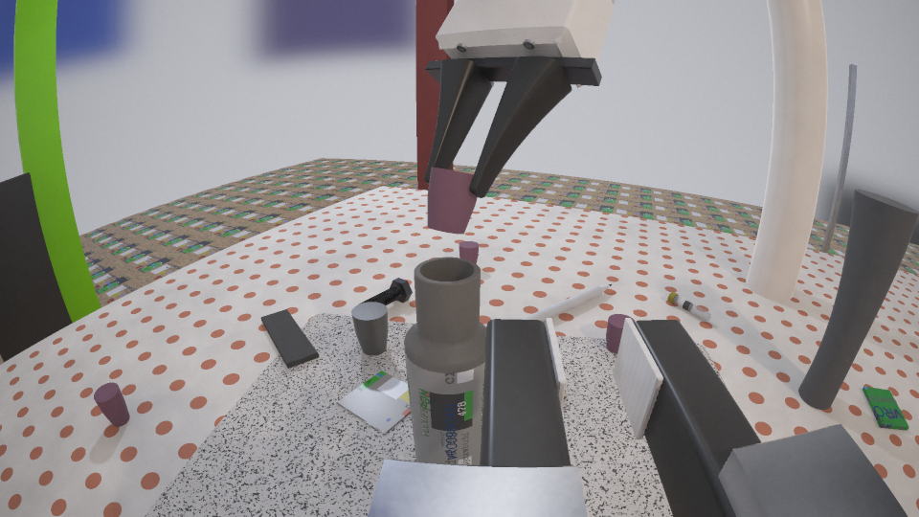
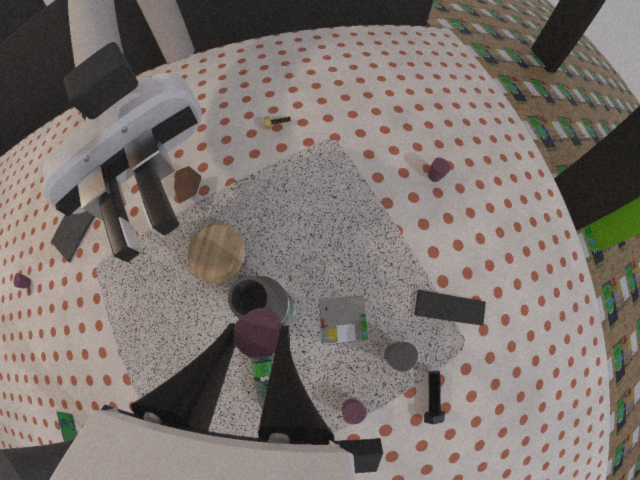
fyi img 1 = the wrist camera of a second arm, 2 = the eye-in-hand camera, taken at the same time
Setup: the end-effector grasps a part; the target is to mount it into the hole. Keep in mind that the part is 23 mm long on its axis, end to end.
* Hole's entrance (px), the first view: (447, 269)
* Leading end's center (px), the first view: (445, 230)
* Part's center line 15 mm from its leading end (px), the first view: (452, 193)
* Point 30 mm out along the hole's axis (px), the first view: (446, 189)
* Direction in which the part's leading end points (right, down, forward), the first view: [-0.19, 0.97, 0.17]
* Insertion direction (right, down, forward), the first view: [-0.01, 0.92, 0.39]
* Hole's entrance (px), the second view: (249, 297)
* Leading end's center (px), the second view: (266, 322)
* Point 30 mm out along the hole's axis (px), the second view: (233, 290)
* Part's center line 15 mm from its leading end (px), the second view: (260, 331)
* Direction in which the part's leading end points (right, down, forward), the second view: [0.00, 0.02, 1.00]
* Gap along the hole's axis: 9 mm
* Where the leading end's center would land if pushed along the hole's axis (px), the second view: (269, 322)
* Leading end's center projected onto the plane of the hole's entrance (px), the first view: (446, 251)
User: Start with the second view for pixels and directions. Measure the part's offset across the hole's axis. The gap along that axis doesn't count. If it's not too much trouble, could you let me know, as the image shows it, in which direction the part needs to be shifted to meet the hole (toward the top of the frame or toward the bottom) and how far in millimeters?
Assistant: Toward the top of the frame, 13 mm
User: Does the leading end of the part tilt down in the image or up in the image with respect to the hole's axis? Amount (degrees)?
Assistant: 16.6° up
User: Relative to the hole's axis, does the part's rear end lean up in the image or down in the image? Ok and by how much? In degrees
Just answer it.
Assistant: 16.6° down
